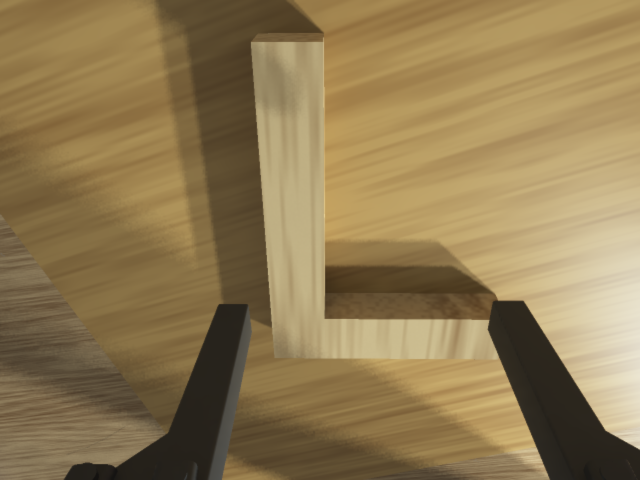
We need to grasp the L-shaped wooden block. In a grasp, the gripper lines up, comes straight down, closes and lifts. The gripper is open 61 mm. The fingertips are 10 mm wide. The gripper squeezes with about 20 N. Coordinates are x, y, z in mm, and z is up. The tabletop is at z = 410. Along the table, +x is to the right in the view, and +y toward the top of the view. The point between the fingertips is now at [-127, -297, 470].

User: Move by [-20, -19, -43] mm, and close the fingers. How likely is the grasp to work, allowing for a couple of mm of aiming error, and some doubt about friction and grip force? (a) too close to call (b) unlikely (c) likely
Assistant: a

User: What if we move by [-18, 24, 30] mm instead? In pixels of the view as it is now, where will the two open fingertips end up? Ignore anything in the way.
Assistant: [118, 323] and [461, 319]

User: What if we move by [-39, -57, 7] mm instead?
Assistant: [133, 475] and [333, 475]

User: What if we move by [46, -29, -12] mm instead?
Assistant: [412, 370] and [615, 368]

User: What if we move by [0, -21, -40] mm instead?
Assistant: [270, 289] and [446, 287]
